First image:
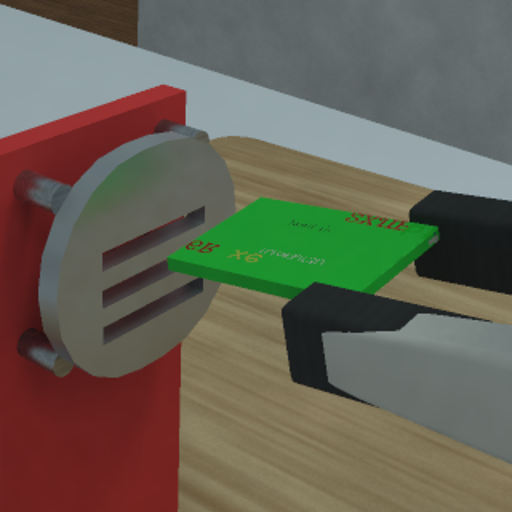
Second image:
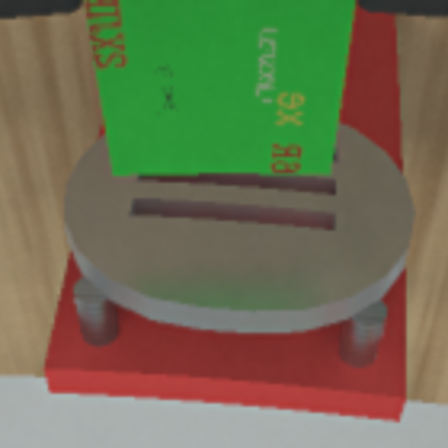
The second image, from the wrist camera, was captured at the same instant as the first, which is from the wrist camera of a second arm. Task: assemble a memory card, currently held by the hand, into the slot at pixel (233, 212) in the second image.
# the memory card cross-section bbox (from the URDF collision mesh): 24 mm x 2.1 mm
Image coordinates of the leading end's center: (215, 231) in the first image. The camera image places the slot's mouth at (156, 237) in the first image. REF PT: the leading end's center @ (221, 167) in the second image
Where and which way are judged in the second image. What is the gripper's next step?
Swing the memory card's back end 9 degrees away from the viewer, pivoting on its leading end. Twist it 5 degrees clockwise, as seen from its back end. Shift the memory card 1.5 mm to the right and 4.2 mm away from the viewer. Then guide it straight in.
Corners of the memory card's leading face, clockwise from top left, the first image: (165, 257), (260, 196), (261, 208), (167, 269)
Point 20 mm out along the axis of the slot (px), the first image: (254, 276)
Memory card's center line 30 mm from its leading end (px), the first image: (384, 265)
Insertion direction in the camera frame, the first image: [-0.72, -0.19, 0.66]
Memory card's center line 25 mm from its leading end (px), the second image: (219, 5)
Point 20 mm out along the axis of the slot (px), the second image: (236, 87)
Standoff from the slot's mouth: 11.4 mm
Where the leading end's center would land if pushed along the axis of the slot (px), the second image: (220, 235)
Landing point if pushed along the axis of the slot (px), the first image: (161, 211)
